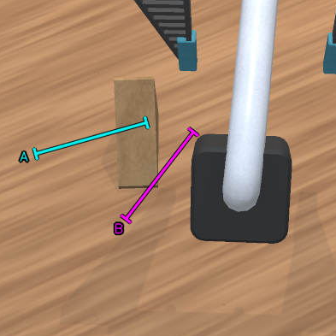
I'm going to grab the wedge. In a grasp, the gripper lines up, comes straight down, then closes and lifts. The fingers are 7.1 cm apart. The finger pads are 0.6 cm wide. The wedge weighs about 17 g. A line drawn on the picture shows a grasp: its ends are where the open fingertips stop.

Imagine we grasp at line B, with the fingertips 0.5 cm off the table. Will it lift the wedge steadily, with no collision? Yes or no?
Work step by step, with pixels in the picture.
Open fingertips: (125, 218) and (193, 131)
Way in: clear.
The fingers overlap it by 0.3 cm from their tips.
They meet a corner or a slope.
That's too steep for friction to hold.
Answer: No
